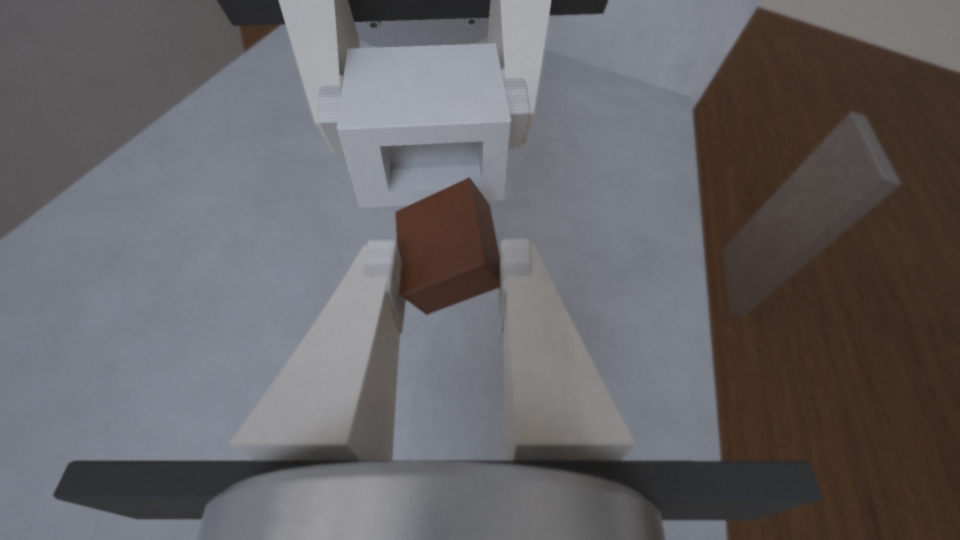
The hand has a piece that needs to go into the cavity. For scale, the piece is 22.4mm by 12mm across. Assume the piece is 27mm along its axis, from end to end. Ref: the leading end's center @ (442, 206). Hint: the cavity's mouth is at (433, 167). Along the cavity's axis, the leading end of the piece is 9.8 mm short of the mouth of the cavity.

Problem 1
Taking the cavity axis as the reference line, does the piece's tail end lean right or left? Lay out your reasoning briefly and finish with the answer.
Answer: Leading end at (442, 206)
20 mm back along its center line: (450, 266)
If it were straight, that would be at (446, 266)
The difference has a component of 3.6 px right
At about 4.09 px/mm, that's 3.6 / 4.09 = 0.9 mm
Its tail end leans asin(0.9 / 20) = 3° that way, so its leading end points left
=> right

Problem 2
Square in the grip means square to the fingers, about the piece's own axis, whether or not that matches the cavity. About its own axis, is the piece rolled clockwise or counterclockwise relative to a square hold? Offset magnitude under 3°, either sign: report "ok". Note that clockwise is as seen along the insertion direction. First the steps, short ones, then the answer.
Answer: Across its leading end, its midline runs from (409, 221) to (477, 190)
Square in the fingers, that would run from (403, 210) to (481, 202)
So it's rolled about 26° counterclockwise
=> counterclockwise

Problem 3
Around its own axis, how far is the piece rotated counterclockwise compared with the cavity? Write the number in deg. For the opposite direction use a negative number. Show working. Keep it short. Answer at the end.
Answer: Across its leading end, its midline runs from (409, 221) to (477, 190)
Matched to the cavity, that would run from (403, 209) to (481, 202)
So it's rolled about 27° counterclockwise
=> +27

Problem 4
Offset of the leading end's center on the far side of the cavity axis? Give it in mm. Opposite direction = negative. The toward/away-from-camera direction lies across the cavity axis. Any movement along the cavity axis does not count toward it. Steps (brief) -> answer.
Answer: Leading end at (442, 206), cavity at (433, 167)
Gap along the axis ≈ 9.8 mm
Pushed straight in, it lands at (441, 180)
Its miss has a component of 13.2 px away from the camera
Scale that way ≈ 2.72 px/mm
Offset = 13.2 / 2.72 = 4.9 mm
=> +4.9

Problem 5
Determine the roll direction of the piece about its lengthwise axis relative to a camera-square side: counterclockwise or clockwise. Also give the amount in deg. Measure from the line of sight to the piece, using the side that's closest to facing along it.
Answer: 25° counterclockwise

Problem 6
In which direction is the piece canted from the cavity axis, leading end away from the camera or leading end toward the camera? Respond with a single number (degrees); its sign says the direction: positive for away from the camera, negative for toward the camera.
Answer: 0

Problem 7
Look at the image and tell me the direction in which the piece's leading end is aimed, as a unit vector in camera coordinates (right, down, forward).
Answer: [-0.13, -0.82, 0.56]

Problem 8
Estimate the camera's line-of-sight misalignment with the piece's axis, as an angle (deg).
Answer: 47
